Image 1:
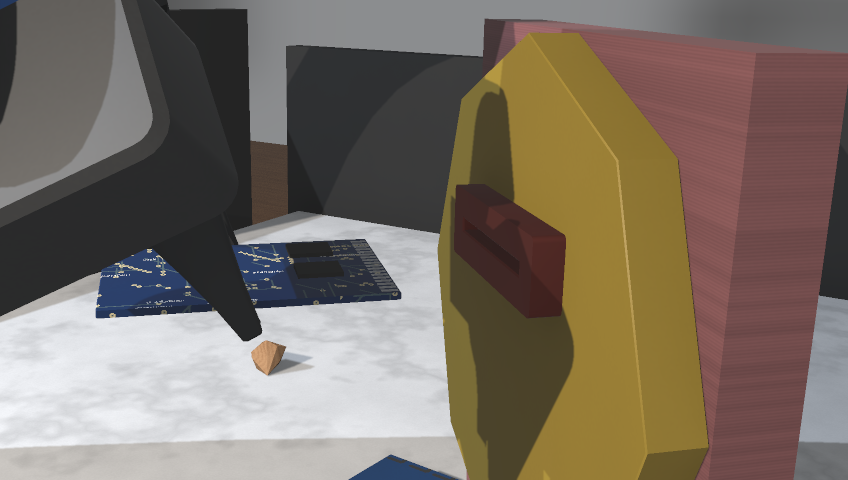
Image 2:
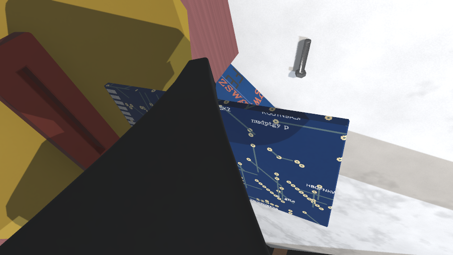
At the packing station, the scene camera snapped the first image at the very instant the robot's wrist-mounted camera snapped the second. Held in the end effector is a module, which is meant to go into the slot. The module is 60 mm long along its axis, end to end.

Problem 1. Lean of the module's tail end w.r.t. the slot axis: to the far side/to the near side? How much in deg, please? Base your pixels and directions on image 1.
Near side, 0.1 degrees

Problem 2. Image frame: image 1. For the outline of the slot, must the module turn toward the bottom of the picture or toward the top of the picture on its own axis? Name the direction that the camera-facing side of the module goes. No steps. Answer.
Up

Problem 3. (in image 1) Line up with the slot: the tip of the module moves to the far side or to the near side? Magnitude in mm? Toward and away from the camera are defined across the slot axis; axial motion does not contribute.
Near side, 8 mm

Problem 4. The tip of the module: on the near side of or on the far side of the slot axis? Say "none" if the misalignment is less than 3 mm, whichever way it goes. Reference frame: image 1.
Far side

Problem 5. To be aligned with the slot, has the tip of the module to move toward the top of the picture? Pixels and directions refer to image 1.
Yes

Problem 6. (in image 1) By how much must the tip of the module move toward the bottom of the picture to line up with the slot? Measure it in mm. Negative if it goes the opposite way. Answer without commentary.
-4
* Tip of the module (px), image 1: (382, 266)
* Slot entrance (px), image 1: (488, 244)
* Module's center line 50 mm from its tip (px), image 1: (151, 279)
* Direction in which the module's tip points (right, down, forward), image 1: [0.97, -0.05, 0.25]
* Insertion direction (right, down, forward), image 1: [0.97, -0.04, 0.25]
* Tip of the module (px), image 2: (137, 131)
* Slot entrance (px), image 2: (70, 117)
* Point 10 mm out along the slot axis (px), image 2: (87, 123)
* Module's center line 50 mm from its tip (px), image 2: (287, 173)
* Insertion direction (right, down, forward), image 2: [-0.87, -0.19, 0.46]
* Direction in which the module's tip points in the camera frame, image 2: [-0.87, -0.18, 0.46]
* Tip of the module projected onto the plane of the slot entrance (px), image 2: (94, 119)
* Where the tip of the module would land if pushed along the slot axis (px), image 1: (478, 261)
